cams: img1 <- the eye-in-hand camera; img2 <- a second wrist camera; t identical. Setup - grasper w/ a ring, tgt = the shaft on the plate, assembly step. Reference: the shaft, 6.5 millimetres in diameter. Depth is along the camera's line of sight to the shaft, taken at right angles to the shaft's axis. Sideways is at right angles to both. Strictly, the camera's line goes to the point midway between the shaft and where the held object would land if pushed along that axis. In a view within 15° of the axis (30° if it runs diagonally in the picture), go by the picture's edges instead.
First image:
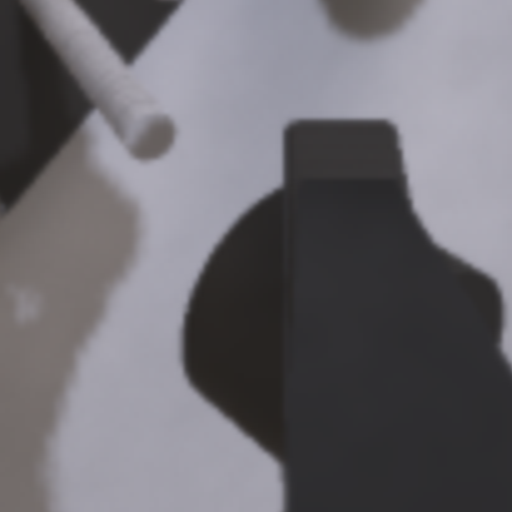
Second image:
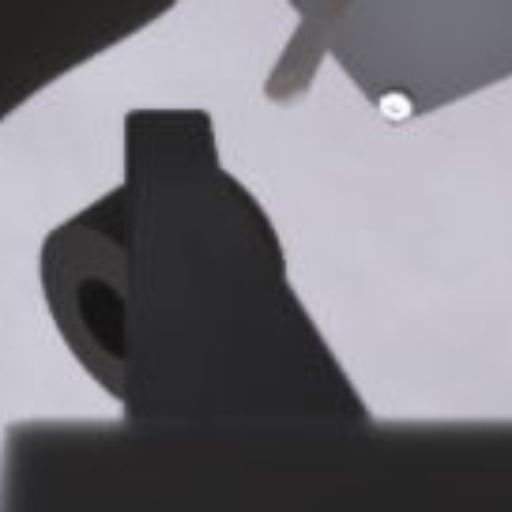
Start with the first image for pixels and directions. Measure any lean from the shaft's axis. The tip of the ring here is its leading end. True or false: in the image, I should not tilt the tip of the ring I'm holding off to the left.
True
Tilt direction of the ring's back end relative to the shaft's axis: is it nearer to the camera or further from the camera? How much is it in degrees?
11.7 degrees further
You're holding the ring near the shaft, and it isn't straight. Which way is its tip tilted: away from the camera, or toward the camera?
toward
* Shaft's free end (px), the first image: (150, 137)
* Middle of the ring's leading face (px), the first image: (272, 288)
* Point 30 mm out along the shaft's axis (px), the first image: (255, 274)
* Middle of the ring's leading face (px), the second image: (209, 237)
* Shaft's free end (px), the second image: (283, 91)
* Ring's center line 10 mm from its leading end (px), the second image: (157, 279)
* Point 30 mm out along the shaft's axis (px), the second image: (220, 213)
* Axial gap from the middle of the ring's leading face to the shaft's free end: 33.7 mm
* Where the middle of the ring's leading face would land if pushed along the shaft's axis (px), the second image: (283, 95)
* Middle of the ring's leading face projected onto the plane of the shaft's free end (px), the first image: (150, 131)
